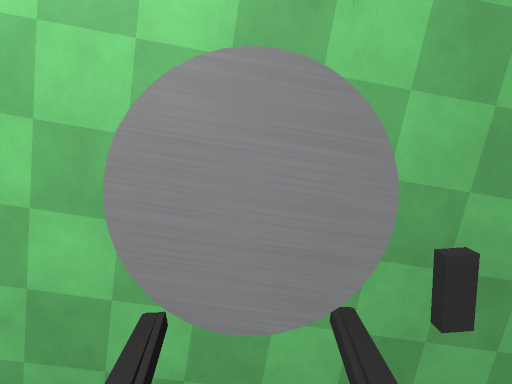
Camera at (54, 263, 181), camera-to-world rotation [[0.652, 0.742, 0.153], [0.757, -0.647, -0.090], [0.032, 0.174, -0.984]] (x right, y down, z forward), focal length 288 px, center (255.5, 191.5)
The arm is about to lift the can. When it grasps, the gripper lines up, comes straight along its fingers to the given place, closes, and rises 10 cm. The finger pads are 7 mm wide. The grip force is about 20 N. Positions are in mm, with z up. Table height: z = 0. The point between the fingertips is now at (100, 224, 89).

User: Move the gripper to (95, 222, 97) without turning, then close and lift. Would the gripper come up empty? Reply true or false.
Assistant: true
